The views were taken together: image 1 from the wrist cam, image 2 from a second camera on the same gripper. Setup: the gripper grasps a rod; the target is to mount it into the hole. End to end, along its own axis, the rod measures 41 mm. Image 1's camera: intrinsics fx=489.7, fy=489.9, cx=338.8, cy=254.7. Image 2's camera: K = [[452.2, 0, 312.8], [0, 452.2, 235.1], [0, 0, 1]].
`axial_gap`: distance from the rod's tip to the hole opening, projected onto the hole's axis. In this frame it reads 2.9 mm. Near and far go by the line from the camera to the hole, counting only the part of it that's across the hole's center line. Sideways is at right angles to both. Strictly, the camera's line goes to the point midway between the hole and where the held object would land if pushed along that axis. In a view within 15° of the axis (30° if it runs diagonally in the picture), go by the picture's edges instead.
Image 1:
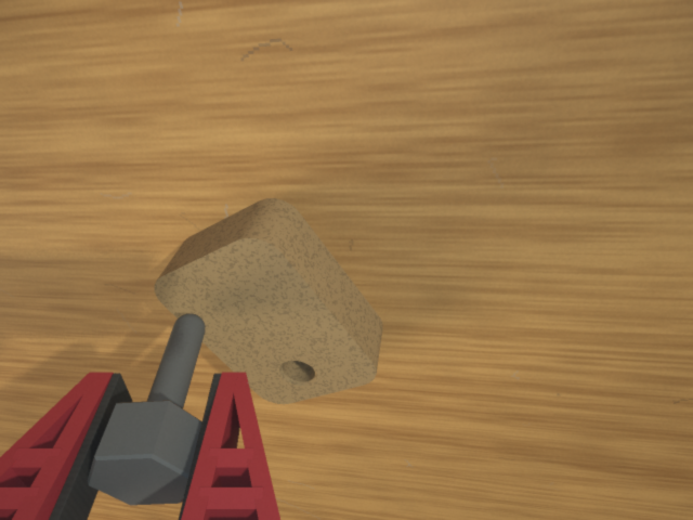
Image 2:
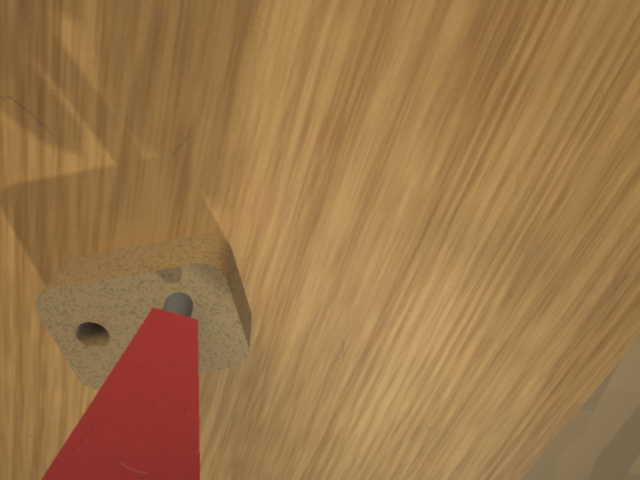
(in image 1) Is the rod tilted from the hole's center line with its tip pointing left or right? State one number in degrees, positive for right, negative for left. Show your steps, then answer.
Tip at (192,317)
30 mm back along its center line: (157,427)
If it were straight, that would be at (132,425)
The difference has a component of 24.8 px right
At about 5.1 px/mm, that's 24.8 / 5.1 = 4.9 mm
Its rear end leans asin(4.9 / 30) = 9° that way, so its tip points left
=> -9

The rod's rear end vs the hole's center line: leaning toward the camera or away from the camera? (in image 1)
Toward

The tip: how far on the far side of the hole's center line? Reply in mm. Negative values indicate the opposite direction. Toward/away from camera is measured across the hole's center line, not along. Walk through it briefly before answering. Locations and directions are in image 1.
Image 1: tip at (192,317), hole at (298,373)
Image 2: tip at (181,296), hole at (91,336)
Let g be the gap along the axis, d the offset away from image 1's camera, and s the offset to the right in image 1
s ≈ -30.4 mm
In image 1 it looks -5.6 mm out along the axis: 0.81 g + 0.58 d + 0.08 s = -5.6
In image 2 it looks 15.8 mm across the axis (right is positive): -0.98 d - 0.21 s = 15.8
Solving: g = 3.0 mm, d = -9.6 mm
=> -9.6

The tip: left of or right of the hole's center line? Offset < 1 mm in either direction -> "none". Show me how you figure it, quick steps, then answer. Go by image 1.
Tip at (192,317), hole at (298,373)
Gap along the axis ≈ 2.9 mm
Pushed straight in, it lands at (197,309)
Its miss has a component of 117.2 px left
Scale that way ≈ 3.85 px/mm
Offset = 117.2 / 3.85 = 30.4 mm
=> Left
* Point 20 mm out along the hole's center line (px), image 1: (278,440)
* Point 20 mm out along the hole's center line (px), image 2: (62,391)
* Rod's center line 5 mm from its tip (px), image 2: (177,310)
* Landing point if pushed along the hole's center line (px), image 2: (183,290)
